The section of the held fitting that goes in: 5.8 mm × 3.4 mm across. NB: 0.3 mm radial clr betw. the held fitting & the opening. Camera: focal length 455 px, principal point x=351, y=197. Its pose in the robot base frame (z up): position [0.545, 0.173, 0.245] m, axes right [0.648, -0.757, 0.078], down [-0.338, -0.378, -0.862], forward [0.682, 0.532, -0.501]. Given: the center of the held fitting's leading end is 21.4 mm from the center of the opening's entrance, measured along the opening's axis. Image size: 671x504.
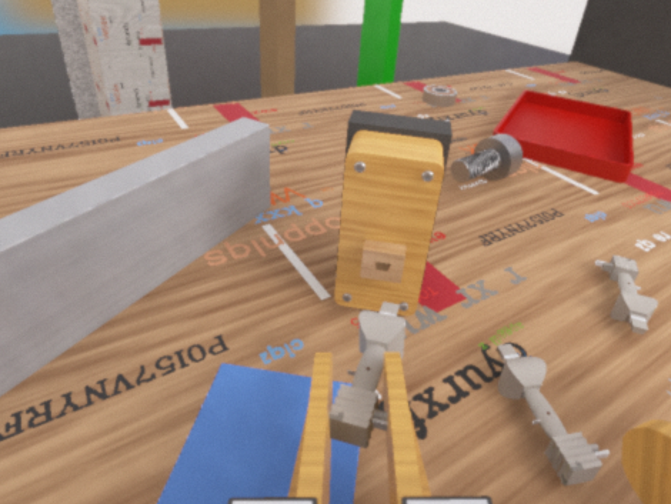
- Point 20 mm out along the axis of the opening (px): x=377, y=302
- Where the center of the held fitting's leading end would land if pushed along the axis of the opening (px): x=395, y=268
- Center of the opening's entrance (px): x=382, y=266
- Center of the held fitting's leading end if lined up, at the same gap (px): x=377, y=304
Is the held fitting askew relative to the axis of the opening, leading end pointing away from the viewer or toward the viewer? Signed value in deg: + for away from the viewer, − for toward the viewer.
1
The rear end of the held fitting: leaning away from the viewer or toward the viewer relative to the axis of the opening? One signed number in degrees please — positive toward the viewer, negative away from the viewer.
1
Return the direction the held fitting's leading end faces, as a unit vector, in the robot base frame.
[0.92, 0.39, -0.02]
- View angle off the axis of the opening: 38°
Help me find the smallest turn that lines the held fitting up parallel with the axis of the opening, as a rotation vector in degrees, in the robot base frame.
[1, -1, 9]
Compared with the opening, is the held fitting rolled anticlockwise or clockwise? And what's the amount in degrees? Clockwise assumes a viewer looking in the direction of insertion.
Hard to tell from this view: probably between 1° anticlockwise and 30° anticlockwise. A closer look or another angle would help.
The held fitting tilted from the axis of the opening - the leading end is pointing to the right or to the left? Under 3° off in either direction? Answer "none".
Right
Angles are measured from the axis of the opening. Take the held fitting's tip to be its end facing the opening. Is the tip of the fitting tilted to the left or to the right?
The tip is tilted to the right.
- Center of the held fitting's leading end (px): x=391, y=306
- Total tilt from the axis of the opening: 9°
